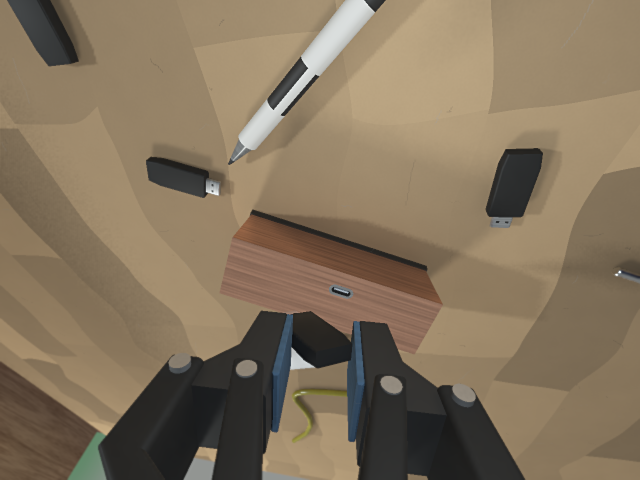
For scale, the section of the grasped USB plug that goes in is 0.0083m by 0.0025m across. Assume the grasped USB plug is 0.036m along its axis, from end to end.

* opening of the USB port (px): (341,291)
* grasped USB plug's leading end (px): (287,314)
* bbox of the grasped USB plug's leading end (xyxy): [276, 310, 297, 319]
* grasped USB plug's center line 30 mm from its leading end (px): (324,347)
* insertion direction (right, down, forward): [0.09, -0.37, 0.93]
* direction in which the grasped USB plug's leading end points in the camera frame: [-0.43, -0.07, 0.90]
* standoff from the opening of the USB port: 22.9 mm
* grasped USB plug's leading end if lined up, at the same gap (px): (341,325)
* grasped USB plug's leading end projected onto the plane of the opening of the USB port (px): (295,282)
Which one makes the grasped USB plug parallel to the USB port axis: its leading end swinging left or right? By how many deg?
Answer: right, 29 degrees
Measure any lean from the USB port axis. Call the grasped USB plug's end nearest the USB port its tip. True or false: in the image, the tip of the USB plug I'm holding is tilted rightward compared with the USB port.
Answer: False
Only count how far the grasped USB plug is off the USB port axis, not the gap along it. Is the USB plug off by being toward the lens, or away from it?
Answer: Toward the lens, 1.3 mm.
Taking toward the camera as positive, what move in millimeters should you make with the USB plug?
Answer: -1.3 mm
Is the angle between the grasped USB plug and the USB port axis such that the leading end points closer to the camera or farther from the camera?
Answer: farther
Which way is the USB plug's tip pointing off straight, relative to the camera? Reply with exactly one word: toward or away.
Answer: away
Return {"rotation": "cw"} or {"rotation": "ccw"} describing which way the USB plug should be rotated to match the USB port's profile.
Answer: {"rotation": "cw"}
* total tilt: 35 degrees
